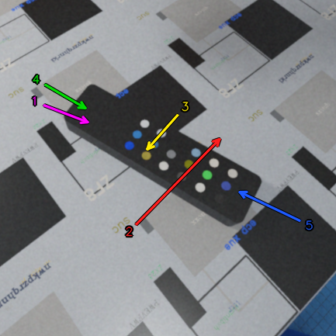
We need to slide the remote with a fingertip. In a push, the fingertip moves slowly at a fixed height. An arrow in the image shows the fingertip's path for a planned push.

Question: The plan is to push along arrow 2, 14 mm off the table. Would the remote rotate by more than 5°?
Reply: Yes.
